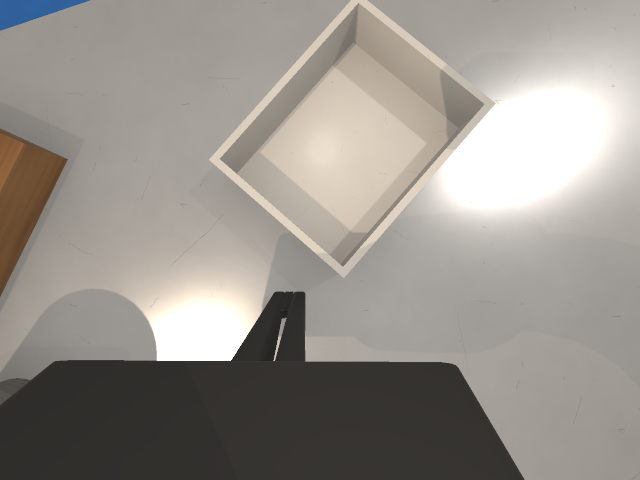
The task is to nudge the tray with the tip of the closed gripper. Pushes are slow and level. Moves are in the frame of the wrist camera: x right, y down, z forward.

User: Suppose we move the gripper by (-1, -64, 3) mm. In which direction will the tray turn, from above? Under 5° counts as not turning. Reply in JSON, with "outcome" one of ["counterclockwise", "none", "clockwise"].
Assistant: {"outcome": "clockwise"}

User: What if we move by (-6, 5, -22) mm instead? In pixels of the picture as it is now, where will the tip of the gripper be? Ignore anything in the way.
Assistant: (273, 316)

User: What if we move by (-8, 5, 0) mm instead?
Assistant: (275, 303)

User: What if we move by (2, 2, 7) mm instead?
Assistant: (294, 295)

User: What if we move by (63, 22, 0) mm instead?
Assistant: (397, 333)
